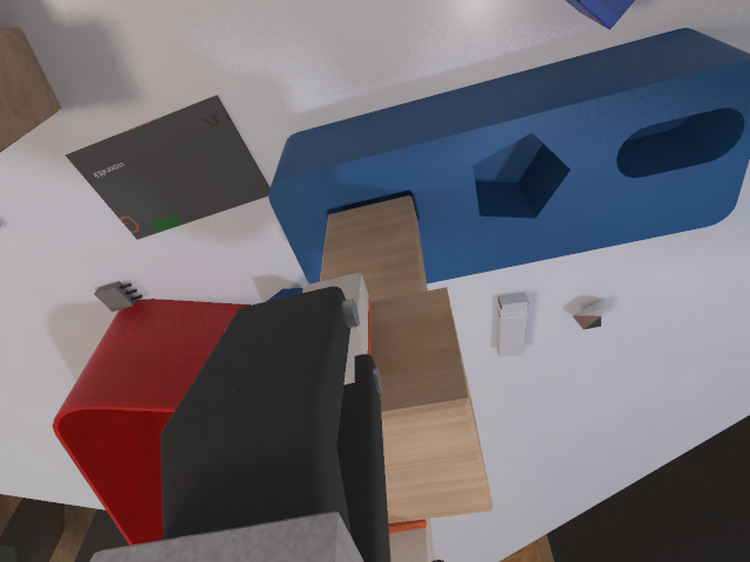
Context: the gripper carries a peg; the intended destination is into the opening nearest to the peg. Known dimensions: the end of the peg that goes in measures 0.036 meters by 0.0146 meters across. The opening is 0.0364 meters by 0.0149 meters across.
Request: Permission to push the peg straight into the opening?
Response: Yes. It's lined up and straight, so push it straight in.

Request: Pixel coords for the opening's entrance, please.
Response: (373,215)

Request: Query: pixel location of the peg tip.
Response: (373,219)

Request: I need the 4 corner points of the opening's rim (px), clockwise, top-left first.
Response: (327,211), (411,191), (418,220), (338,238)

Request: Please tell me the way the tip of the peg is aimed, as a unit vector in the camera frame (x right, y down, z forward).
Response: [-0.01, -0.65, 0.76]

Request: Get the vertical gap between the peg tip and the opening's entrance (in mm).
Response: 3 mm

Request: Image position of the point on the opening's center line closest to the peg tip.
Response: (373,219)

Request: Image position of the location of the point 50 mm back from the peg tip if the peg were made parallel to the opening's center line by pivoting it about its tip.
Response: (374,300)

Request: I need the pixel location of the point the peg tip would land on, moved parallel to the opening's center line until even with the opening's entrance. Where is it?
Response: (373,215)
